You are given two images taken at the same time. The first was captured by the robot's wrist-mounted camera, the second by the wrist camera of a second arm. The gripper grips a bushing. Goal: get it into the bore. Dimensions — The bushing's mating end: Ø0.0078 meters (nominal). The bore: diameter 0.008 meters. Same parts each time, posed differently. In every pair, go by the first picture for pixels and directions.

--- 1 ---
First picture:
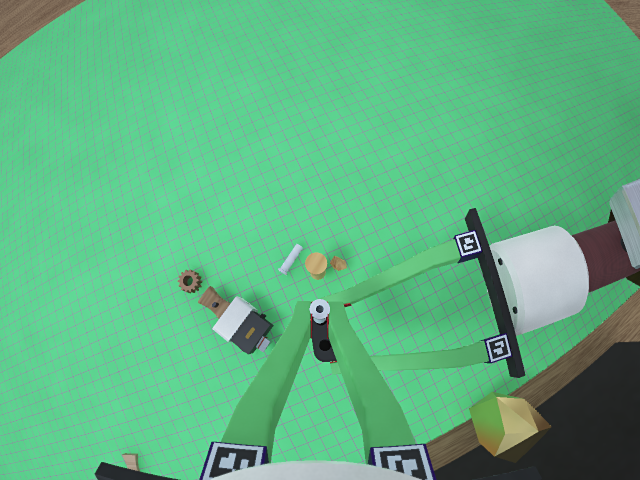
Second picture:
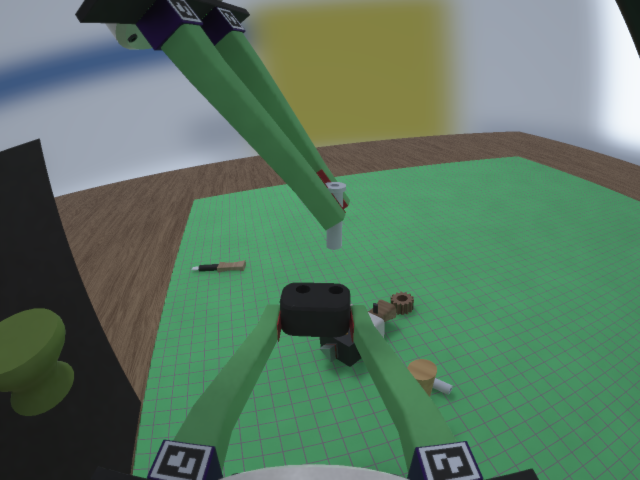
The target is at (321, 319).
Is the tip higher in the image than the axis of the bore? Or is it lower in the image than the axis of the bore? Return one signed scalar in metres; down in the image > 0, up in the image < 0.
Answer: 0.0016
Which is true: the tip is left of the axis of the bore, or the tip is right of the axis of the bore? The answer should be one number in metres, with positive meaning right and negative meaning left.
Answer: -0.0001

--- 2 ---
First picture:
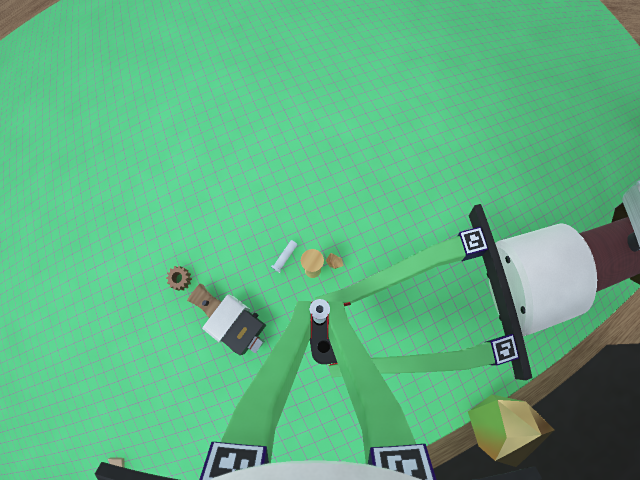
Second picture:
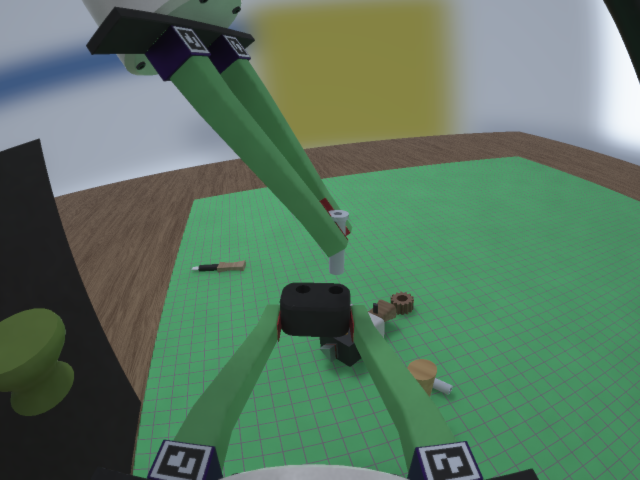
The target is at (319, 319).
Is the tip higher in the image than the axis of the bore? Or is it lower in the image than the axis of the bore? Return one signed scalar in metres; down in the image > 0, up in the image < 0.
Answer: 0.0000
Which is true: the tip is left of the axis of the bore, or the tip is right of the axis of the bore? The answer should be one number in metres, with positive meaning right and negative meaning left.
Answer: 0.0000

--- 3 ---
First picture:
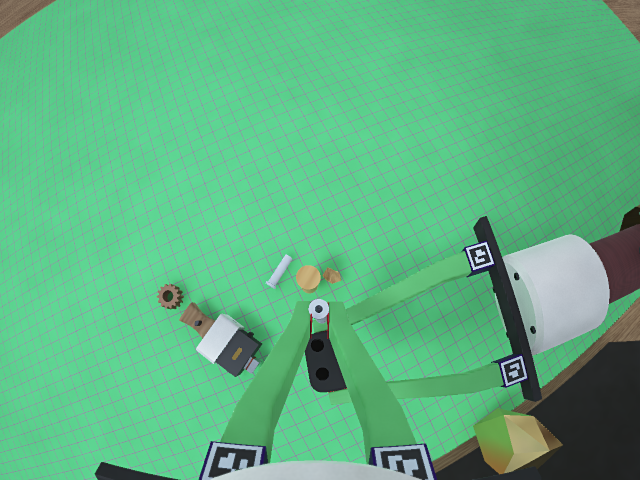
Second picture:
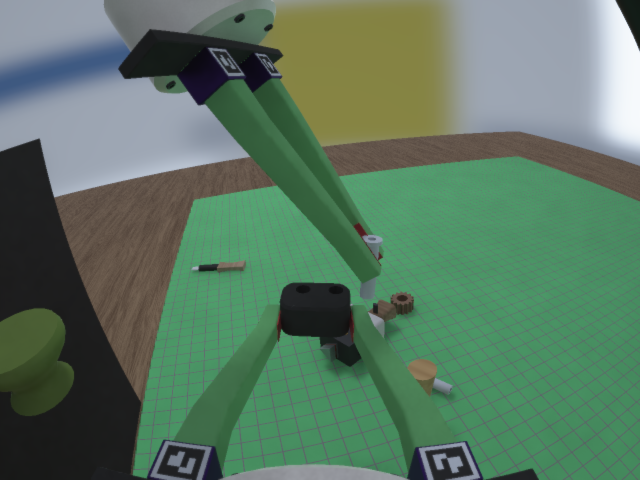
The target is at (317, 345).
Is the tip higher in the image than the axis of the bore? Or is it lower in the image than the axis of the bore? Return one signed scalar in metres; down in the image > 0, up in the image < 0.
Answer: -0.0171
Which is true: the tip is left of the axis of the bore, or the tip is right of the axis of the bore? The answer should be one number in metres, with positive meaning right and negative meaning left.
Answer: 0.0026
